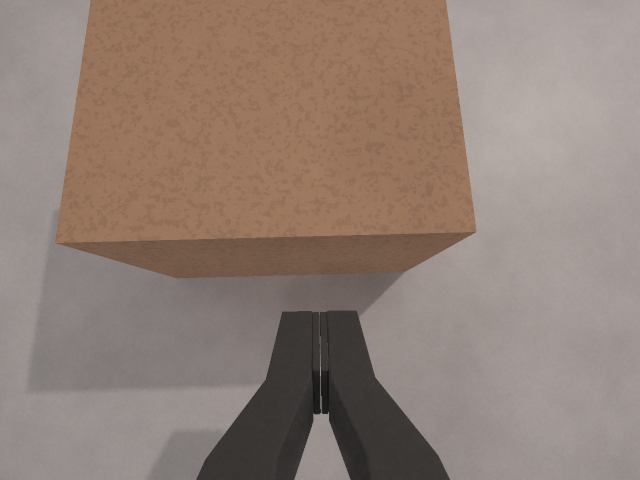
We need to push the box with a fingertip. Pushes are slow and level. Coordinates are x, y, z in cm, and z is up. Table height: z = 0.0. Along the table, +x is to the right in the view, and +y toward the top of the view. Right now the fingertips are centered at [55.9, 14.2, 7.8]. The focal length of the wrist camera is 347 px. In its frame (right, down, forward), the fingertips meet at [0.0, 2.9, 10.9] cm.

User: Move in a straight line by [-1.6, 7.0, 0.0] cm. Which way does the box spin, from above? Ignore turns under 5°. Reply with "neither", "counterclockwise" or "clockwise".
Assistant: neither

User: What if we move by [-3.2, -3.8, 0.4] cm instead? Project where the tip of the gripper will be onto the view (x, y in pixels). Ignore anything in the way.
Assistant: [205, 475]

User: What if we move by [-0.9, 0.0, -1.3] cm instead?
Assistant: [294, 331]

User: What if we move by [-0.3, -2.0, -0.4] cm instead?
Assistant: [309, 399]

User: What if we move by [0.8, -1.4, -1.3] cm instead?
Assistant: [344, 375]
